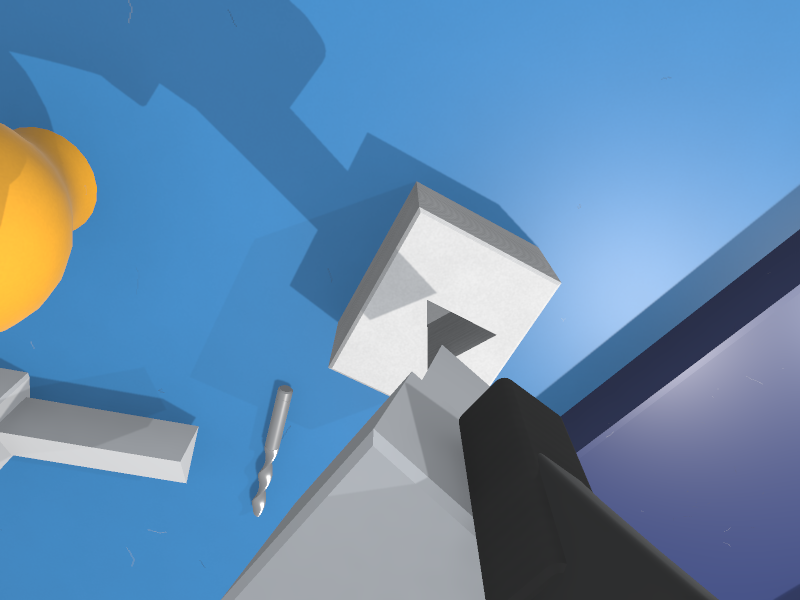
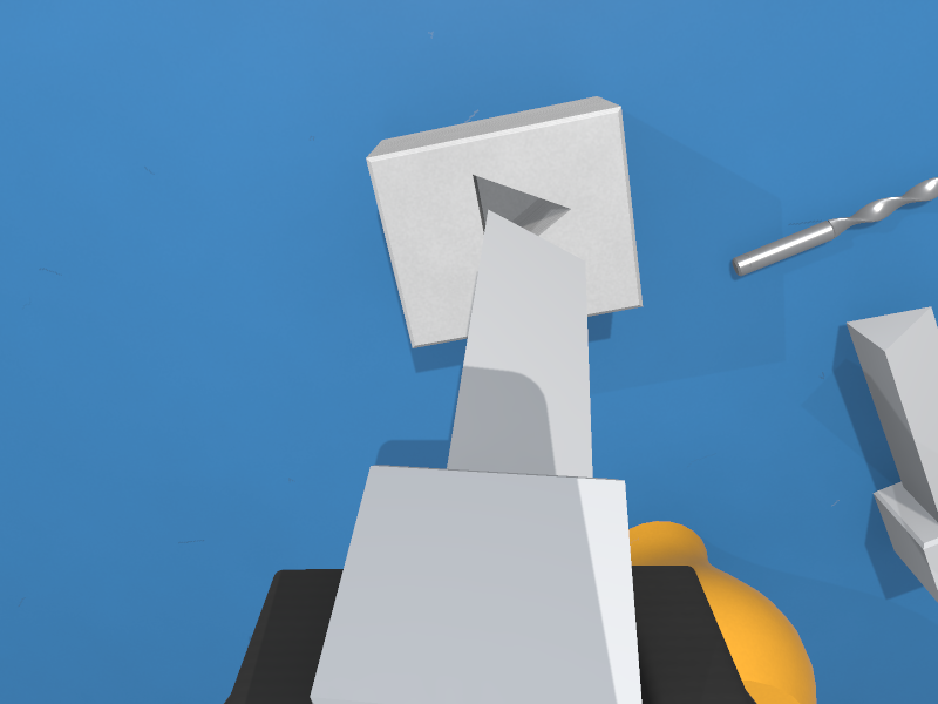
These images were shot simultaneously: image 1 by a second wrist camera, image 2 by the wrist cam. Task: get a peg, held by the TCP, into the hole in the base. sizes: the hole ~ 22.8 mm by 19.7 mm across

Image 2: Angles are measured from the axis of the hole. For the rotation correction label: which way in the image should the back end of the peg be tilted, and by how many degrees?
Right, 5.7°
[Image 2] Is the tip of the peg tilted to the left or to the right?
The tip is tilted to the right.
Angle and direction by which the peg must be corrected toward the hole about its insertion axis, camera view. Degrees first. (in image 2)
10.3° counterclockwise
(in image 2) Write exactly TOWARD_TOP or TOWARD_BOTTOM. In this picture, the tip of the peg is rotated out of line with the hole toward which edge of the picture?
TOWARD_TOP
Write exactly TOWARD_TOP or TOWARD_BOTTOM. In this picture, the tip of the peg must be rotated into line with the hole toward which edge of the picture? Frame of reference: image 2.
TOWARD_BOTTOM
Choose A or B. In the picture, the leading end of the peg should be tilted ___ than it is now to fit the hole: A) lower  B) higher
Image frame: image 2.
A
